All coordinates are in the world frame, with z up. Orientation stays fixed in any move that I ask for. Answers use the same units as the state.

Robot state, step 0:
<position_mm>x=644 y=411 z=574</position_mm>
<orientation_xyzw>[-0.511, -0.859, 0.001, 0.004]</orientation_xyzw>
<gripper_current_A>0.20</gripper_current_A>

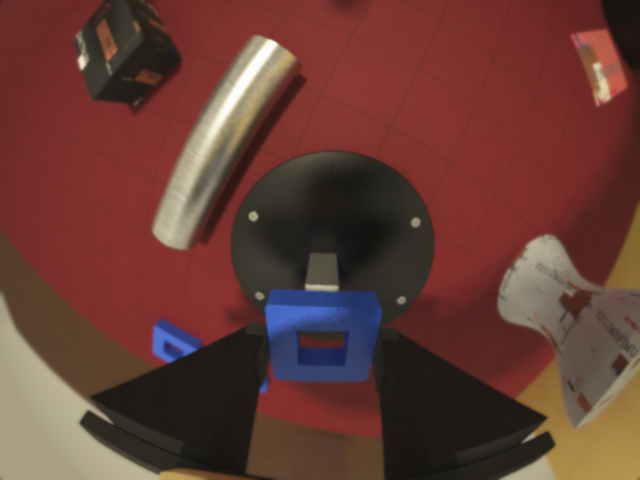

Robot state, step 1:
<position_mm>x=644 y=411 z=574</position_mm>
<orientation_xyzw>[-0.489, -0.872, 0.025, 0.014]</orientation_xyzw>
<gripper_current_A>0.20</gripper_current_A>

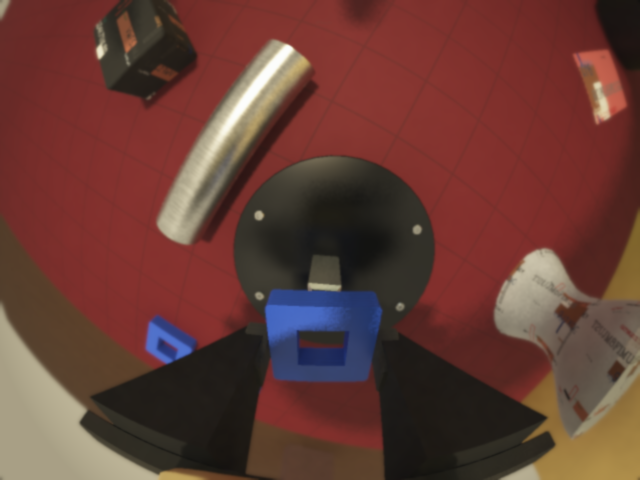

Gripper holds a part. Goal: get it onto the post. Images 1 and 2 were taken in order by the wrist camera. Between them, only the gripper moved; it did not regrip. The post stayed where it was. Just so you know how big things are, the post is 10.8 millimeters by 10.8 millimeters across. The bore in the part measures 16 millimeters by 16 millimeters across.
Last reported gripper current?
0.20 A
